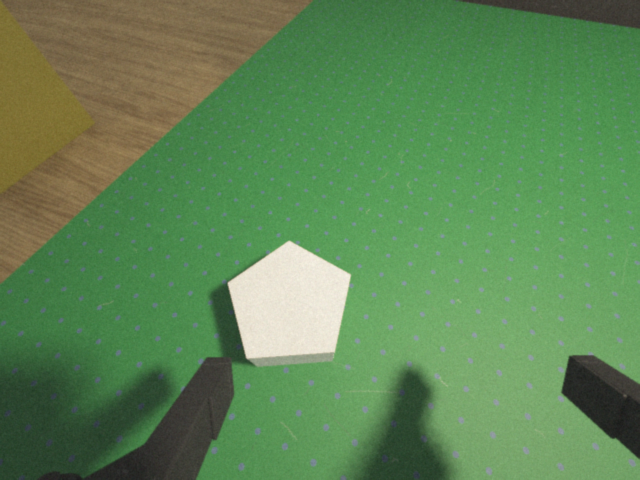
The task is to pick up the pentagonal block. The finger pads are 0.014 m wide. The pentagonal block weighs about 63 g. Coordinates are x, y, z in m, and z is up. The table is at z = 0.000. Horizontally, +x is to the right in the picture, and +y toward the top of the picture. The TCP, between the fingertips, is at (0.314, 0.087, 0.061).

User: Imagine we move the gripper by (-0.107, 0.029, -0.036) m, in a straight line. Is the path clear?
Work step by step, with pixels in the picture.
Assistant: Path of the gripper's tip: (398, 374) to (155, 319)
Height above the table: 0.061 m to 0.025 m
After 0.100 m, a finger hits the pentagonal block at (300, 338).
Answer: No.

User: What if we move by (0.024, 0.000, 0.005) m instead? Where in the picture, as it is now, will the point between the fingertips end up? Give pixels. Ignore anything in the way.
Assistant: (478, 372)

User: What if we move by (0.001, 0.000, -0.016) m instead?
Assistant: (391, 380)
